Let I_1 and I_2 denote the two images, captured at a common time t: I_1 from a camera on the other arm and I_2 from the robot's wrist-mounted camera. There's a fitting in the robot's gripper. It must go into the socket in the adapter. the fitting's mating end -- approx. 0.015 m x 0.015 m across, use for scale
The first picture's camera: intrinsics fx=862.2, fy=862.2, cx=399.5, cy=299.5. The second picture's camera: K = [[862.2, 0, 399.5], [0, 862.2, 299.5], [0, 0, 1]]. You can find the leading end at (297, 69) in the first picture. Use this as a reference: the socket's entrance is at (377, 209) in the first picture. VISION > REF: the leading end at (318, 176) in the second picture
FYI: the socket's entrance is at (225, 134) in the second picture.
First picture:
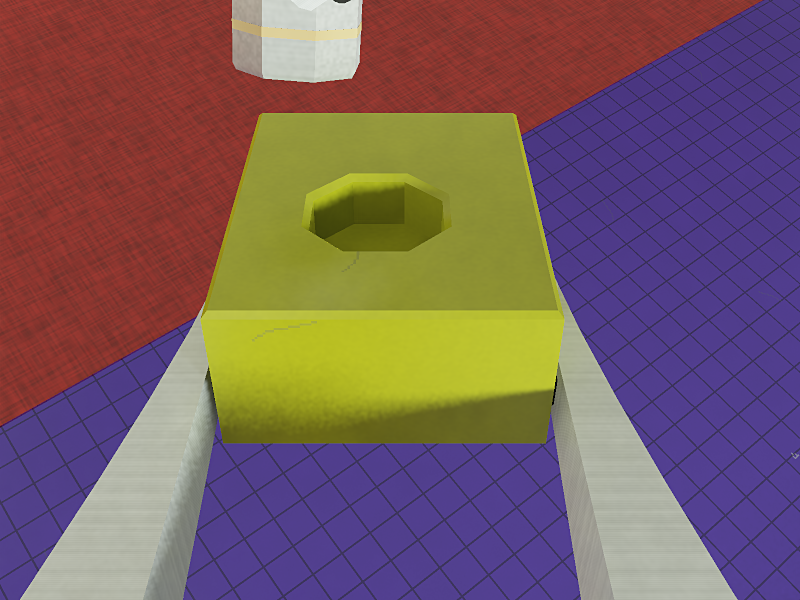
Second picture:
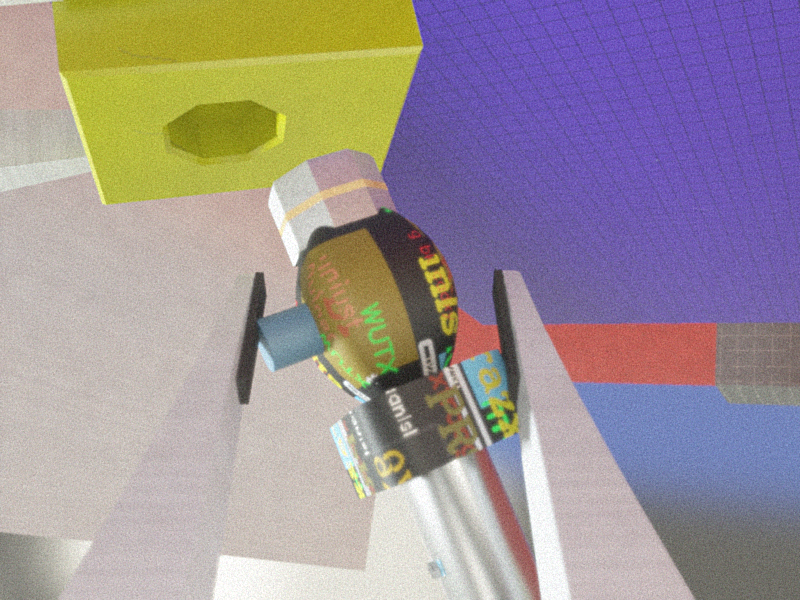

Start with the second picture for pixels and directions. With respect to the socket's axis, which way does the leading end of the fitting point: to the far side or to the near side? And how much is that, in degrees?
near side, 6°
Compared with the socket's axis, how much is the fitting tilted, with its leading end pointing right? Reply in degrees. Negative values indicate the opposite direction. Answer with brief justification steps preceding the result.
Leading end at (318, 176)
50 mm back along its center line: (461, 512)
If it were straight, that would be at (390, 535)
The difference has a component of 78.6 px right
At about 7.81 px/mm, that's 78.6 / 7.81 = 10.1 mm
Its rear end leans asin(10.1 / 50) = 12° that way, so its leading end points left
So: -12
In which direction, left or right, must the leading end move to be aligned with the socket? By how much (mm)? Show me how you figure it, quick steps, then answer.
Leading end at (318, 176), socket at (225, 134)
Gap along the axis ≈ 13.7 mm
Pushed straight in, it lands at (302, 92)
Its miss has a component of 83.2 px right
Scale that way ≈ 6.73 px/mm
Offset = 83.2 / 6.73 = 12.4 mm
So: left, 12.4 mm
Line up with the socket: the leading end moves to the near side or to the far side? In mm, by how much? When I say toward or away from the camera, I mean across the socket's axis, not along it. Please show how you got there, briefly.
The second picture: leading end at (318, 176), socket at (225, 134)
The first picture: leading end at (297, 69), socket at (377, 209)
Let g be the gap along the axis, d the offset away from the second picture's camera, and s the offset to the right in the second picture
s ≈ 12.4 mm
In the second picture it looks 7.4 mm out along the axis: 0.87 g + 0.5 d - 0.03 s = 7.4
In the first picture it looks -9.7 mm across the axis (right is positive): 1.0 d - 0.09 s = -9.7
Solving: g = 13.9 mm, d = -8.6 mm
So: far side, 8.6 mm
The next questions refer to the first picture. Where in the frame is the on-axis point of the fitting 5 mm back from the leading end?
(298, 27)
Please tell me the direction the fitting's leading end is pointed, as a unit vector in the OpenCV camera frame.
[-0.07, 0.90, 0.43]
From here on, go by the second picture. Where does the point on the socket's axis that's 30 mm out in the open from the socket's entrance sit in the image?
(255, 318)
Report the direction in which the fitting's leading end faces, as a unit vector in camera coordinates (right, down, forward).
[-0.39, -0.90, 0.17]
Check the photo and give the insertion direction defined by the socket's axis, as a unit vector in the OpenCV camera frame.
[-0.20, -0.93, 0.29]
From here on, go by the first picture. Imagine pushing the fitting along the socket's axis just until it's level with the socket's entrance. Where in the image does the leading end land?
(304, 165)
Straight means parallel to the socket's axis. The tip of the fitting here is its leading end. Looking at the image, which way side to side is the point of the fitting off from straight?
Left
